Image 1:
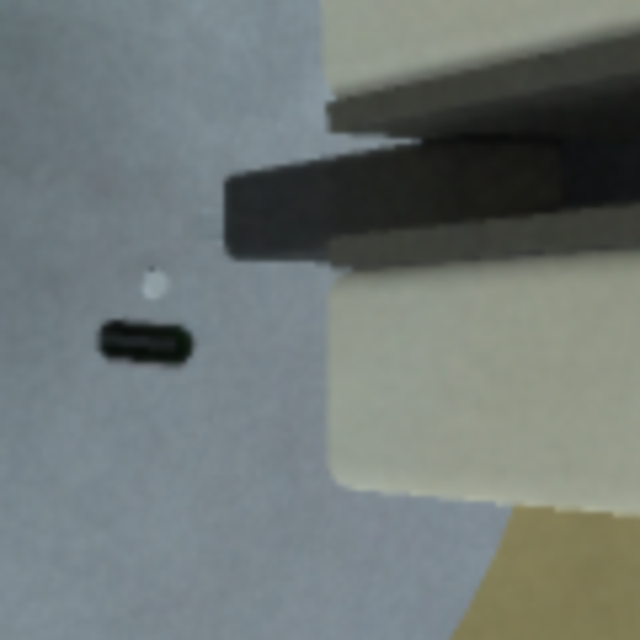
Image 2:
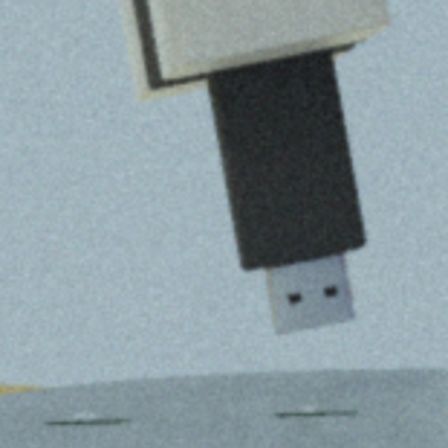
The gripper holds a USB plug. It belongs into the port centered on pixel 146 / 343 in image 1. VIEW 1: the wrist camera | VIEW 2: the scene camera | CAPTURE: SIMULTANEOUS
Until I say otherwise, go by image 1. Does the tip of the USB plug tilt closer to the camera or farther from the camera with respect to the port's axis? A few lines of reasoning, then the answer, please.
If it were straight, the USB plug would be seen about 40° from end-on
It's seen about 31° from end-on
Its back end leans 40 - 31 = 9° closer to the camera, so its tip points farther from the camera
So: farther
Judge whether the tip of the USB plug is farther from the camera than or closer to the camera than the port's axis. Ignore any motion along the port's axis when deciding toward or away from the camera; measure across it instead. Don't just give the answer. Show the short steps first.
Image 1: tip at (245, 228), port at (146, 343)
Image 2: tip at (316, 327), port at (314, 414)
Let g be the gap along the axis, d the offset away from image 1's camera, and s the offset downward in image 1
s ≈ -8.8 mm
In image 1 it looks 5.2 mm out along the axis: 0.6 g + 0.8 d + 0.04 s = 5.2
In image 2 it looks 8.8 mm out along the axis: 0.99 g + 0.01 d - 0.11 s = 8.8
Solving: g = 7.9 mm, d = 1.0 mm
So: farther
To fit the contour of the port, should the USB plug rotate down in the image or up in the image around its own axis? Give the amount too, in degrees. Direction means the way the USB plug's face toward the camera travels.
4° up
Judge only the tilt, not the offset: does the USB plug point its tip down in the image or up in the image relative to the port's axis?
down
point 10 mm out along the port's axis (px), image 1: (235, 360)
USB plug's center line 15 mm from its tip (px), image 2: (290, 182)
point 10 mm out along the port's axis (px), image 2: (314, 314)
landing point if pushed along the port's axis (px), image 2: (316, 404)
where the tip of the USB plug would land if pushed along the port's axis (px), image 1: (174, 221)
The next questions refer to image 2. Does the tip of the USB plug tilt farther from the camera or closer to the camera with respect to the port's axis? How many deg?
6° closer
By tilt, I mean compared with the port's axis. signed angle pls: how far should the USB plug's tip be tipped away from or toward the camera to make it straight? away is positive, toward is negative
+6°
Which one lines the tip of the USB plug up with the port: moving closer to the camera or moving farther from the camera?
closer
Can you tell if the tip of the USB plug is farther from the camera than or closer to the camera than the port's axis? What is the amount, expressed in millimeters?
8.9 mm farther
